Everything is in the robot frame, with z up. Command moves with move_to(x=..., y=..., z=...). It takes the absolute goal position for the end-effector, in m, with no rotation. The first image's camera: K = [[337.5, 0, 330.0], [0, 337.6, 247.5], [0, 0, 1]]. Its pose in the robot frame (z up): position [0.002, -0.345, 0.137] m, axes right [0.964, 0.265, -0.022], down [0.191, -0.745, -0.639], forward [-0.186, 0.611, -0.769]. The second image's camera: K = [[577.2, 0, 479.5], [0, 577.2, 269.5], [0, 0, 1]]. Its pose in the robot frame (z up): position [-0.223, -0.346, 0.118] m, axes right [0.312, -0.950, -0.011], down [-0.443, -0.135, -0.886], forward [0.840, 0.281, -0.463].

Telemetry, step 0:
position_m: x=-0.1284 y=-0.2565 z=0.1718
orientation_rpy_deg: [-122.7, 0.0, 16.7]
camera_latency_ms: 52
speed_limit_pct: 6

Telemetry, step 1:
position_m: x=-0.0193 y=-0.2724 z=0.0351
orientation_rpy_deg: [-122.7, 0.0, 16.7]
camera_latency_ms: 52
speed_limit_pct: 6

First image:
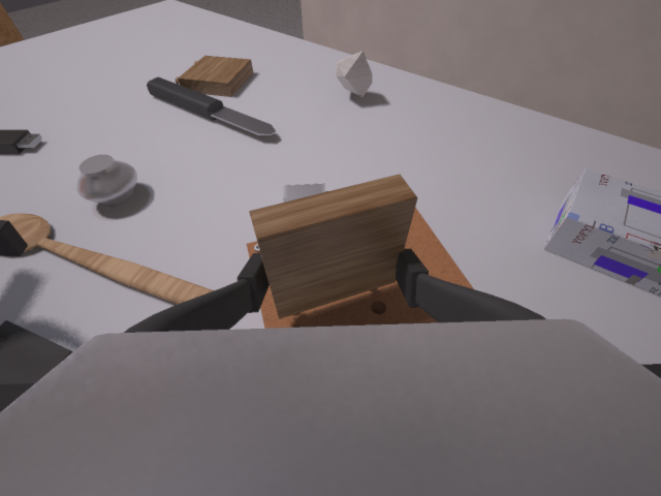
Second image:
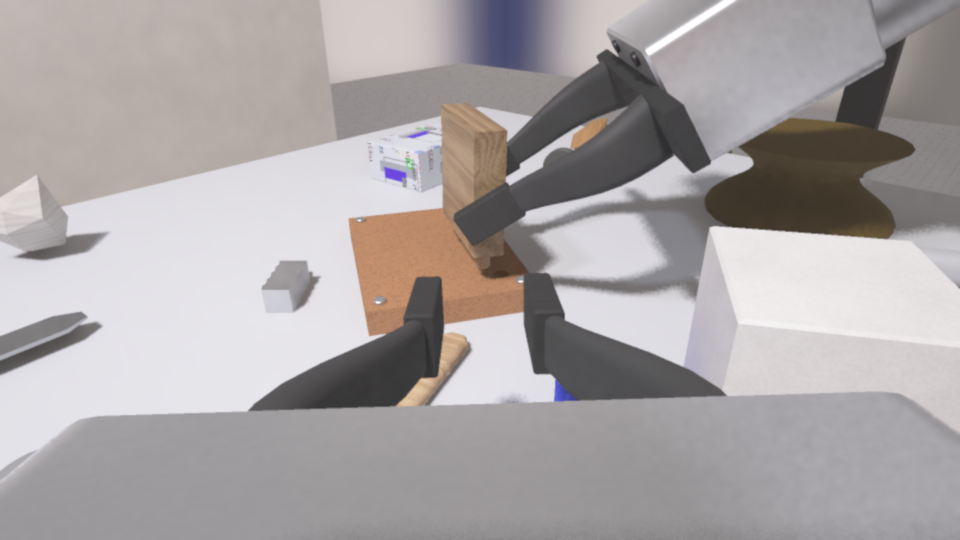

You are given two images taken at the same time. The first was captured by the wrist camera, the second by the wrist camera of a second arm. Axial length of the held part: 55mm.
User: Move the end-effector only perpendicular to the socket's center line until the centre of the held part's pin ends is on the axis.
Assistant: move_to(x=-0.0147, y=-0.2789, z=0.0351)

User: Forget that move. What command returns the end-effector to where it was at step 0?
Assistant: move_to(x=-0.1284, y=-0.2565, z=0.1718)

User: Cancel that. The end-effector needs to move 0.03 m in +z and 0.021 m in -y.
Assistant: move_to(x=-0.0193, y=-0.2934, z=0.0651)

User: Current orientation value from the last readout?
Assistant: [-122.7, 0.0, 16.7]
